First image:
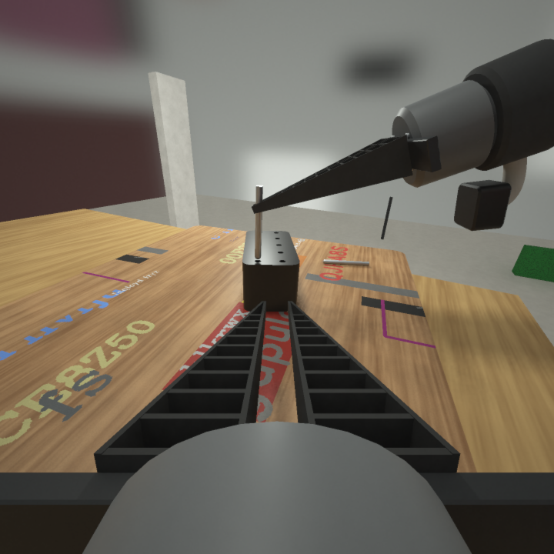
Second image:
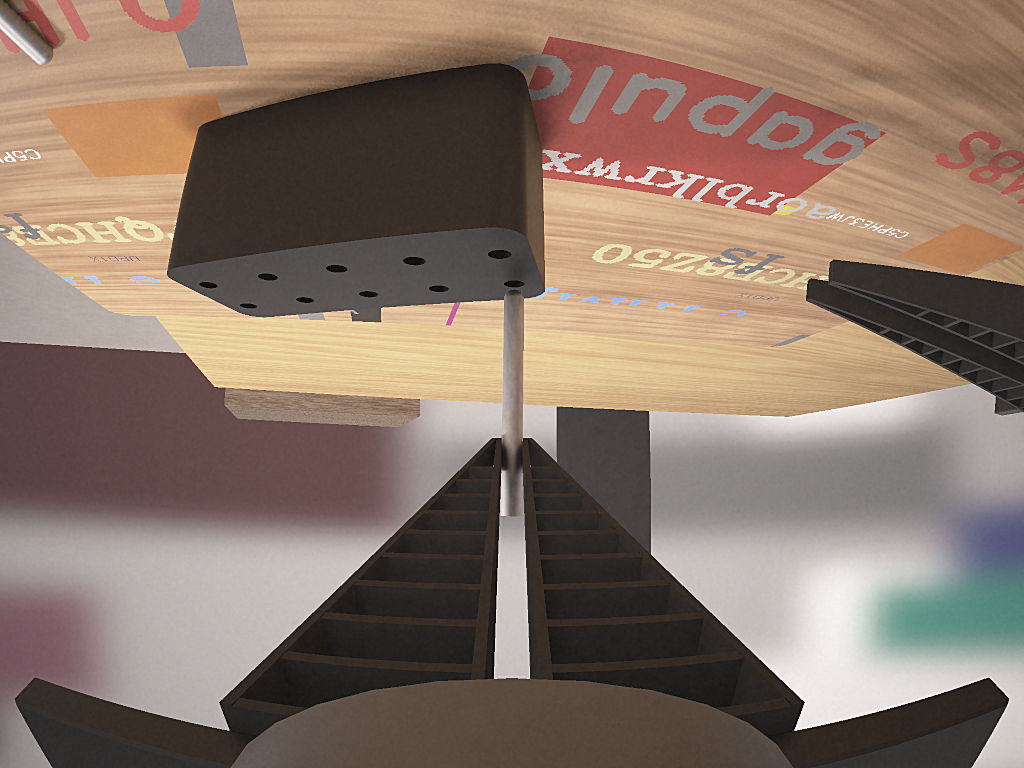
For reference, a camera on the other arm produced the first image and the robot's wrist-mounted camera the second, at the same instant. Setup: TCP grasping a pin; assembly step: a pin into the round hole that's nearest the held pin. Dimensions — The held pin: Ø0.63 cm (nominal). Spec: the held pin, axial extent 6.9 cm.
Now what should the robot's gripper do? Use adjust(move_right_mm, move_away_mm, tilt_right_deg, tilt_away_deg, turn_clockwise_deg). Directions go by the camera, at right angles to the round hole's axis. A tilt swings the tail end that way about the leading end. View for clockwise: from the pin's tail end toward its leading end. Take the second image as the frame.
adjust(0.0, 0.0, 1, 1, 0)

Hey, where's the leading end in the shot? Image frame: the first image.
(257, 259)

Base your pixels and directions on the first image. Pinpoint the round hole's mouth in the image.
(257, 261)

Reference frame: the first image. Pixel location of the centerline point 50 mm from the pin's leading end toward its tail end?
(259, 207)

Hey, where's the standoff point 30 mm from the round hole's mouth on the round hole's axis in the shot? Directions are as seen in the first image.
(257, 231)

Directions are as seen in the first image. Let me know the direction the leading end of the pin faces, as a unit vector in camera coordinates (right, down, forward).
[-0.05, 0.90, 0.43]

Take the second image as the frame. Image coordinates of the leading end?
(514, 290)

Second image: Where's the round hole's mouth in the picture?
(514, 284)

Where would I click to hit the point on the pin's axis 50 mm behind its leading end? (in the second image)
(512, 451)

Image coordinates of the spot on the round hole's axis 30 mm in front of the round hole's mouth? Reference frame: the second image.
(514, 378)

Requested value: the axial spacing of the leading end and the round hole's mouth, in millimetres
2.1 mm

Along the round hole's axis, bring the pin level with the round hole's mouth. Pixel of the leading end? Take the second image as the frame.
(514, 284)

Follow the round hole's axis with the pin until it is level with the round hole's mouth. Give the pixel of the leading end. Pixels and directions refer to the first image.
(257, 261)

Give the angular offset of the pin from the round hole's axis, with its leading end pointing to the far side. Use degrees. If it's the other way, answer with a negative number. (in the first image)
-1
